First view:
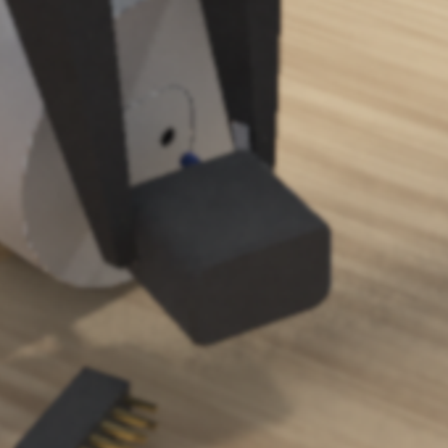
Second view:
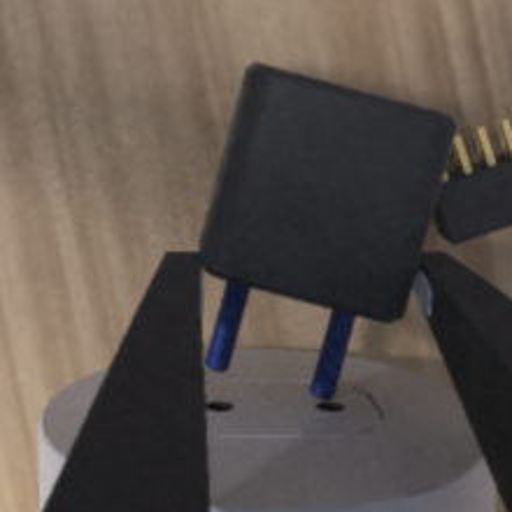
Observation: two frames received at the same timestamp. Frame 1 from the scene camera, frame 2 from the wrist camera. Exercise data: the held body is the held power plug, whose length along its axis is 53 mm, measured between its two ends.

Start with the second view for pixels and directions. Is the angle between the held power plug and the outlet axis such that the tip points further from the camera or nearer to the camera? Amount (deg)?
0°
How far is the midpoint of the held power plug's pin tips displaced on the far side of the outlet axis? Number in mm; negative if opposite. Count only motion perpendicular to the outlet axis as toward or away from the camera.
+4
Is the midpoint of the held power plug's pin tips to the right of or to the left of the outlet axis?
left
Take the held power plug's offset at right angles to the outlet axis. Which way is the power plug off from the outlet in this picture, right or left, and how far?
Left, 1 mm
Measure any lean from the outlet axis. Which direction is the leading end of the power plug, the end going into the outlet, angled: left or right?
left
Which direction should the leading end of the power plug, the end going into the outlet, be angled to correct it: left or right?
right
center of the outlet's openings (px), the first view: (137, 153)
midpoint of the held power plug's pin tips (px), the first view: (149, 170)
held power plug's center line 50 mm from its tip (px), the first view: (256, 279)
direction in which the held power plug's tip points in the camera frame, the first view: [-0.40, -0.57, 0.72]
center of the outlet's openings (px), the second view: (275, 406)
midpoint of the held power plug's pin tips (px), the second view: (268, 382)
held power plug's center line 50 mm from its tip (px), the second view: (344, 106)
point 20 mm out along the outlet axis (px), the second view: (275, 289)
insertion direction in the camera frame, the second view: [0.00, 1.00, 0.01]
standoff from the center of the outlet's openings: 3 mm
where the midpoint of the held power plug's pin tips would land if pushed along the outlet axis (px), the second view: (268, 399)
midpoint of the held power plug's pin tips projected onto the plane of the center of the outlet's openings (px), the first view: (140, 165)
